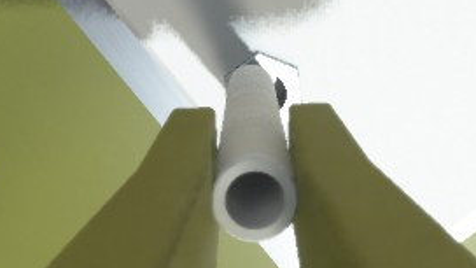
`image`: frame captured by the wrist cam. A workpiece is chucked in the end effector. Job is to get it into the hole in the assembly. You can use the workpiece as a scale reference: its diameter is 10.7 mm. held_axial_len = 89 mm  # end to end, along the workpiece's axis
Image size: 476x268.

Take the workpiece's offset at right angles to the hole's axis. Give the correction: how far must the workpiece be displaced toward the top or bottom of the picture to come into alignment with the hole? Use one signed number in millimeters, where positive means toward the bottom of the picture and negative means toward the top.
+2.0 mm
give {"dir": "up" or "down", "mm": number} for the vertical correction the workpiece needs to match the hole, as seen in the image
{"dir": "down", "mm": 2.0}
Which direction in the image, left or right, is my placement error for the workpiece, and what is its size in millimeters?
Left, 3.0 mm
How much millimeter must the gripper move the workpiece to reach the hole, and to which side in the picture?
3.0 mm to the right
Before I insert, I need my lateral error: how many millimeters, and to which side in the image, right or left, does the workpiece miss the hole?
3.0 mm, left
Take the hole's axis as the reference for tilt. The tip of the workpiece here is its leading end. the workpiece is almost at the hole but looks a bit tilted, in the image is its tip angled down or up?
its tip is angled down.
